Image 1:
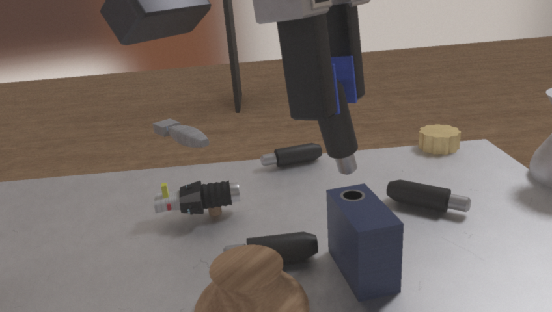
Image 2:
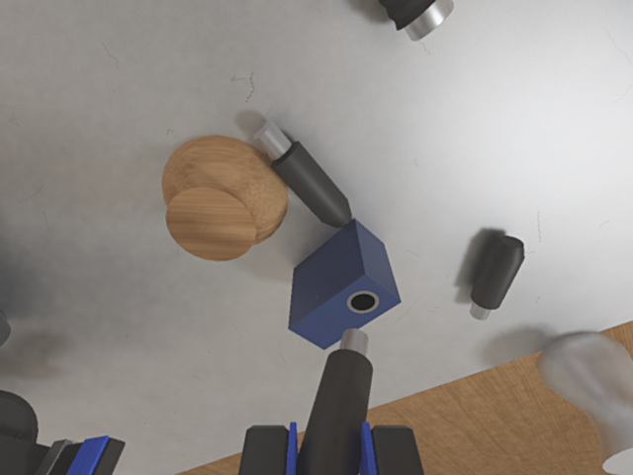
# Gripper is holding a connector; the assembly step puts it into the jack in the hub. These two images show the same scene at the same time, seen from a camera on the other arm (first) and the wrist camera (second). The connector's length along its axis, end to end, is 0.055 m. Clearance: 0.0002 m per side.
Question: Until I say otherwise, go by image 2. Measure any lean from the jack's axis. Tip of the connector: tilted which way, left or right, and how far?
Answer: 14.5° to the right
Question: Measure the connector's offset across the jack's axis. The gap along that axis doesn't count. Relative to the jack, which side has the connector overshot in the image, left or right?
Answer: Left
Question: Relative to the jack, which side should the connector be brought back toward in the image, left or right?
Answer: Right
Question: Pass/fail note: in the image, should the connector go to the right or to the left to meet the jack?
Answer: To the right
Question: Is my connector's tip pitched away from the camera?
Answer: Yes.
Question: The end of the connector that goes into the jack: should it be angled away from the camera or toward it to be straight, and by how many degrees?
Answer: Toward the camera, 8.3°
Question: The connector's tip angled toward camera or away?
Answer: away
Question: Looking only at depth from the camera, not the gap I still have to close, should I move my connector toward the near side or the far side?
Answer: Toward the far side.
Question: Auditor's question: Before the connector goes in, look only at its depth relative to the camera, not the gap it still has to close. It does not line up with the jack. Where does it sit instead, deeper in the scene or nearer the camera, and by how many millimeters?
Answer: Nearer the camera, 1.0 mm
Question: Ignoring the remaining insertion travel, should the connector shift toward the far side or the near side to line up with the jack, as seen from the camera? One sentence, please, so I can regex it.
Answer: It should shift toward the far side.
